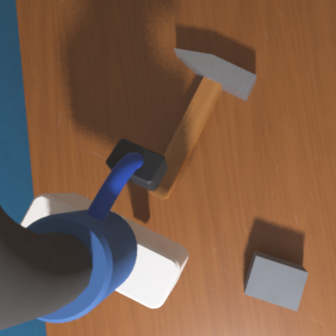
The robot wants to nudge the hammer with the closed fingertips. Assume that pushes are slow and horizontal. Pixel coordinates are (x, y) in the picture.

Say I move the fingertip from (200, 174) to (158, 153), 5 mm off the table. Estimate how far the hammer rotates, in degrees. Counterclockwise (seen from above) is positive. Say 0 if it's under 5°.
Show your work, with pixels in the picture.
In the picture, it goes mostly left.
The center of mass is at (217, 79).
The push's line passes below the center of mass.
Pushing left, below the center of mass, turns it clockwise.
Answer: -21
